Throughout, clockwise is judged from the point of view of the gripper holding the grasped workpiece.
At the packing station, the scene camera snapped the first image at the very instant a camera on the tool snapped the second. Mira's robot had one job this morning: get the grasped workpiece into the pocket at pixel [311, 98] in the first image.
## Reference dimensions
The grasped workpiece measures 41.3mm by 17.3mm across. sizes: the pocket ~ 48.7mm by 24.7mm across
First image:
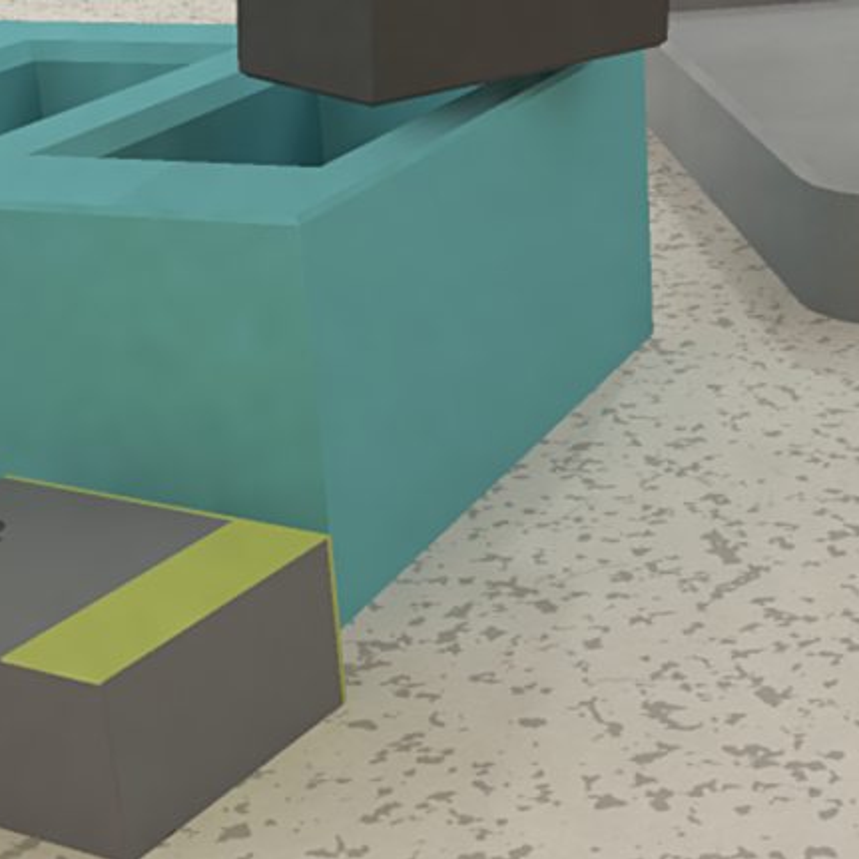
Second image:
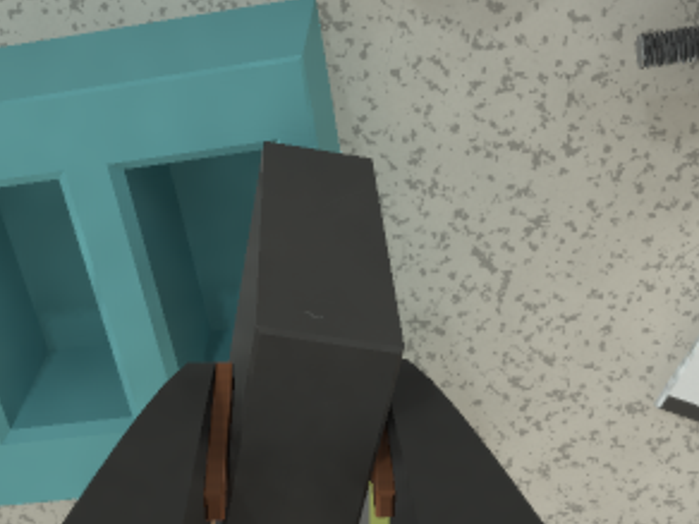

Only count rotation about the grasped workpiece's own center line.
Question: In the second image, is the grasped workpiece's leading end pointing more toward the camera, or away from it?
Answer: away
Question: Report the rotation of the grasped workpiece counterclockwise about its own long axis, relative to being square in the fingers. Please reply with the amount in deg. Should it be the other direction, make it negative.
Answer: -11
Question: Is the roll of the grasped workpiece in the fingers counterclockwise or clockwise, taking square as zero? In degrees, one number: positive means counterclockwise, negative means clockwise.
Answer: -11
